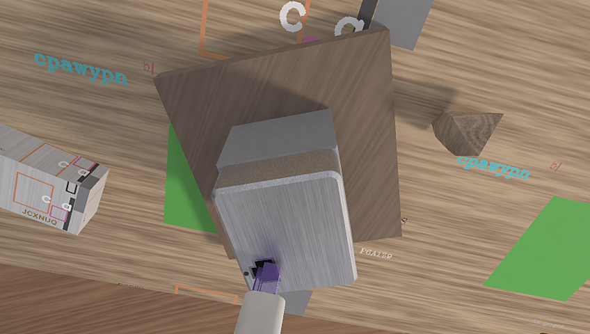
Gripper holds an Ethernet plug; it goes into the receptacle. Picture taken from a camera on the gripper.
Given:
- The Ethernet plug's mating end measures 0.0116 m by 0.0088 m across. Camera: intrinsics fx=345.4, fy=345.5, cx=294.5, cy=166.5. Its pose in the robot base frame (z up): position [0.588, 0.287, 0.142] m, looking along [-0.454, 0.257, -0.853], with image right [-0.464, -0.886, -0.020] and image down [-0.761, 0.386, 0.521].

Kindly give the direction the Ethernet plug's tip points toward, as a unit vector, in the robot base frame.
[-0.04, -0.09, -0.99]
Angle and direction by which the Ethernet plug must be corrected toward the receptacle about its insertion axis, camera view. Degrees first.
18° counterclockwise
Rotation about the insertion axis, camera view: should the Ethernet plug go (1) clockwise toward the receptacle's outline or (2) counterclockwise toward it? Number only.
2
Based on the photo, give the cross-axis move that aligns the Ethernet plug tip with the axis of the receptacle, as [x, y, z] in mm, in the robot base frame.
[1.4, 1.6, 0.0]
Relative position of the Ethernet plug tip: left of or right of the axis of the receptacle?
Right
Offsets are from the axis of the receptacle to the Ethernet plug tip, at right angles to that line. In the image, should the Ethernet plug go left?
Yes
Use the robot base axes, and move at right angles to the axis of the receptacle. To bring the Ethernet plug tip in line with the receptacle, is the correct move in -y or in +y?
+y
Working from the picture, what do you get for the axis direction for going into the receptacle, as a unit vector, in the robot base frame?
[0.00, 0.00, -1.00]
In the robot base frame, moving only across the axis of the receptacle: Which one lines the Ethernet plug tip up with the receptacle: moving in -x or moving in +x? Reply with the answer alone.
+x
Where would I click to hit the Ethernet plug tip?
(271, 273)
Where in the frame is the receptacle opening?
(266, 270)
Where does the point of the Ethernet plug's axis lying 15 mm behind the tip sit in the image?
(264, 305)
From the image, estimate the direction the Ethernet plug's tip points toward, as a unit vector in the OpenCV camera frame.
[0.12, -0.52, 0.84]
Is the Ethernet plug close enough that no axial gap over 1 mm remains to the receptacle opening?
Yes
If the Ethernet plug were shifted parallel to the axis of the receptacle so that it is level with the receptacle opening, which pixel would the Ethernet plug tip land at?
(272, 271)
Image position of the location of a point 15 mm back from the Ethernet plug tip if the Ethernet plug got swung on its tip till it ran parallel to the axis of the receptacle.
(268, 305)
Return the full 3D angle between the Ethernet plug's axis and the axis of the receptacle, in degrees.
6°
